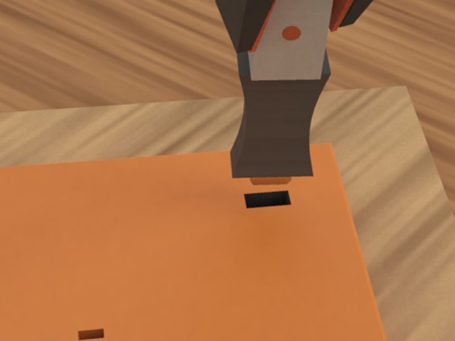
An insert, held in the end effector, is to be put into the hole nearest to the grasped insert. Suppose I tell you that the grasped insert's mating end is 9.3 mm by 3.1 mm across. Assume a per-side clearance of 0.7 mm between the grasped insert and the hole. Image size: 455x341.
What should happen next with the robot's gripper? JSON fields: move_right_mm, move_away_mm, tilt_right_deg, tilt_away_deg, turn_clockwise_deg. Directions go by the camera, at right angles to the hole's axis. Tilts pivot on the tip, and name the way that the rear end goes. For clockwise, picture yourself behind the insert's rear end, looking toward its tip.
{"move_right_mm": 0.0, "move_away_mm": 0.0, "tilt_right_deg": 0, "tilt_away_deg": 0, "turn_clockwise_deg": -4}
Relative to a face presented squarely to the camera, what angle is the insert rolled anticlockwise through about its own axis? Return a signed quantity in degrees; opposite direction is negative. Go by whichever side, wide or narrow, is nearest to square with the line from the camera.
10
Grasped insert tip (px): (269, 180)
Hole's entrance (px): (267, 199)
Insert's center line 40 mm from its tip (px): (284, 49)
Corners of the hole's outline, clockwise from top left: (243, 193), (288, 190), (291, 204), (246, 208)
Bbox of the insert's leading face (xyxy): [252, 175, 286, 185]
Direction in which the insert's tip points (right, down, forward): [-0.04, 0.65, 0.76]
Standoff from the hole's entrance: 6.8 mm
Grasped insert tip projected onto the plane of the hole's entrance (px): (267, 199)
